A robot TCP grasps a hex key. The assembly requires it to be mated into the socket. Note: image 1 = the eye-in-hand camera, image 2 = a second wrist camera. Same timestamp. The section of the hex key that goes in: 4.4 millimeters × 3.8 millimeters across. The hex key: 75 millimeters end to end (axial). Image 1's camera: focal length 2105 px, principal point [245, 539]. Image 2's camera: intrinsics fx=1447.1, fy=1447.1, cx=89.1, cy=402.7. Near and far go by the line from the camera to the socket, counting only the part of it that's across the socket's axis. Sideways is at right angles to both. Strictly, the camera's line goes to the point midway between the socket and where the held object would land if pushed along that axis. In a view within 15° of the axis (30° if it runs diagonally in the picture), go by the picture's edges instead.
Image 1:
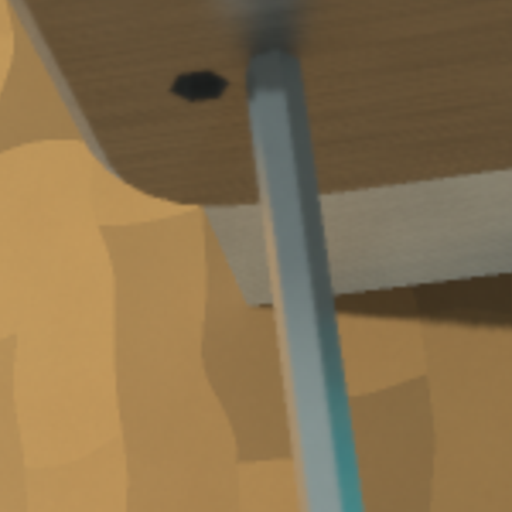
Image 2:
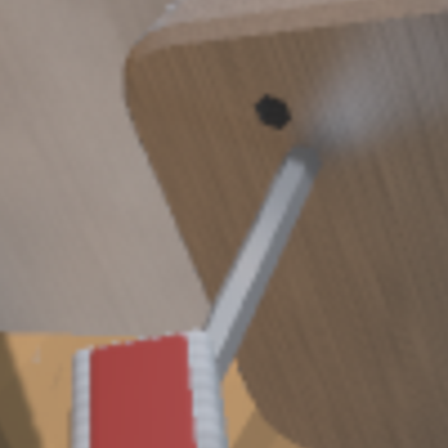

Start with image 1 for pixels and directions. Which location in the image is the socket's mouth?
[199, 86]
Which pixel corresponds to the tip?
[271, 65]
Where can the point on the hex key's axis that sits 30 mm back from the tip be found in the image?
[317, 407]
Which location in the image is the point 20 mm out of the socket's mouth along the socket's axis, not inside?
[211, 323]
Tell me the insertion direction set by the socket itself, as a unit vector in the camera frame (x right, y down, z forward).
[-0.05, -0.94, 0.33]
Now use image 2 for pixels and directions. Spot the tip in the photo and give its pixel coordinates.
[303, 158]
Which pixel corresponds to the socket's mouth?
[272, 112]
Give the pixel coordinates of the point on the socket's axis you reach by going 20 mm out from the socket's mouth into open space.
[189, 215]
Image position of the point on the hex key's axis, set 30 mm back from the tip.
[219, 339]
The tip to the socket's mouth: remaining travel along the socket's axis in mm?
0.4 mm
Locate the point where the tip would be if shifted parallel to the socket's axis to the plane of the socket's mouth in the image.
[305, 156]
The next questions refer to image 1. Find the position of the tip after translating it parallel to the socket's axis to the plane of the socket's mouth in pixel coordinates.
[271, 60]
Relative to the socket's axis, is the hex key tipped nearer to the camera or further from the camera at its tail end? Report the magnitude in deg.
nearer, 8°
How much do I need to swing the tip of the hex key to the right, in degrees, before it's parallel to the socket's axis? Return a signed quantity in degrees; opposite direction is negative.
+3
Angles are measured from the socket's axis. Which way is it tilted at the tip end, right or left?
left
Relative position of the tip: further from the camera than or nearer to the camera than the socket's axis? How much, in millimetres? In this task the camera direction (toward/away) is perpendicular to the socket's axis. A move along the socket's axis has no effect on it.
nearer, 3.1 mm
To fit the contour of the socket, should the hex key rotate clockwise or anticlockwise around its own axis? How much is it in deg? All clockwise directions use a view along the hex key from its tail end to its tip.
clockwise, 6°
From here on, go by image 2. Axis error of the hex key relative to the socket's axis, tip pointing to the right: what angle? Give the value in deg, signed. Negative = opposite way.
-8
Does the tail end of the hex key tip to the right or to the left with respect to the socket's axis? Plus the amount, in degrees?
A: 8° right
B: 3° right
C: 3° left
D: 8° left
A
